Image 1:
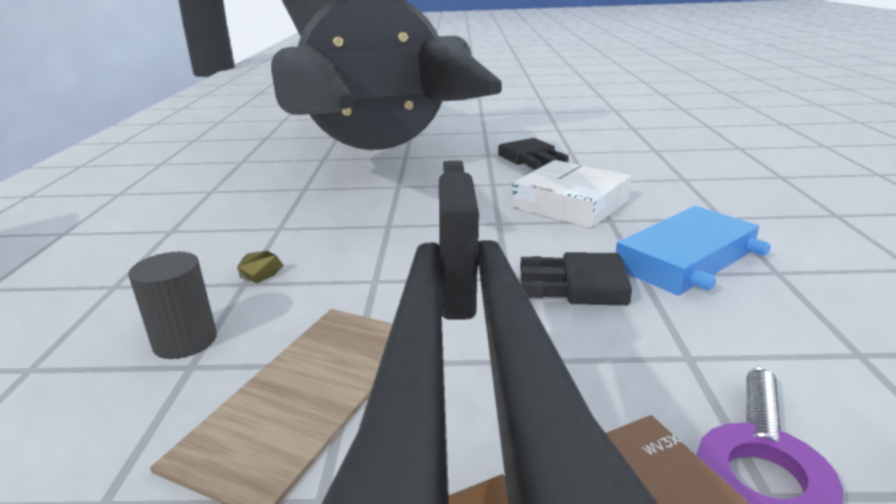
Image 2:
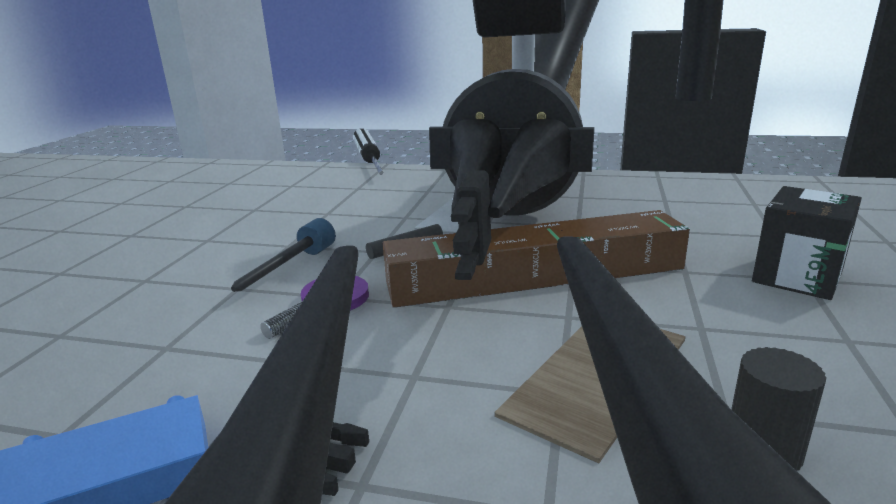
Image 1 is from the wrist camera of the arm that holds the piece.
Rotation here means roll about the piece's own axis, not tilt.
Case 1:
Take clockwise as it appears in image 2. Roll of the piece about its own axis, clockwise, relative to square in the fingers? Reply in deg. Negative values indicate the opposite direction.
-2

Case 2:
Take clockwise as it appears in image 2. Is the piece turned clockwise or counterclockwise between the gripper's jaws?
counterclockwise

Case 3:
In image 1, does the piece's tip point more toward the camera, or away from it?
away
